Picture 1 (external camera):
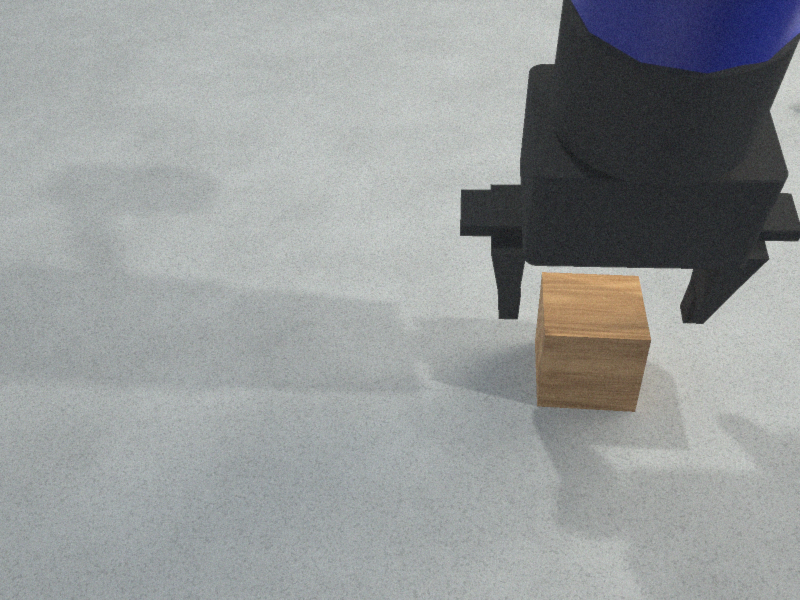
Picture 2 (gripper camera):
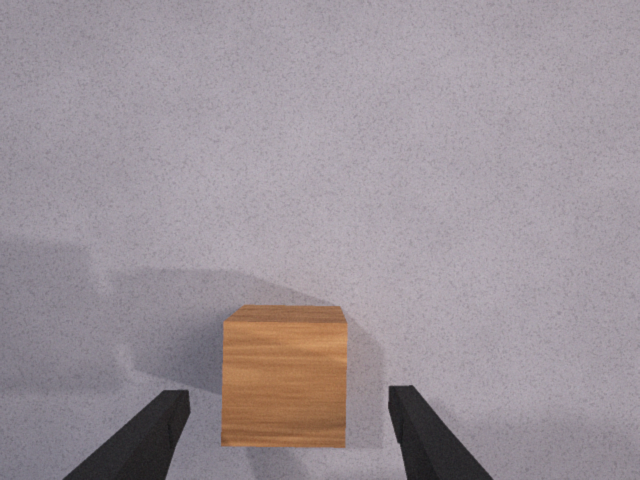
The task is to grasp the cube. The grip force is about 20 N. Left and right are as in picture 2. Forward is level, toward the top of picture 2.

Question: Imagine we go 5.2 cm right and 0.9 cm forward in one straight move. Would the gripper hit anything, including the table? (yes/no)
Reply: yes
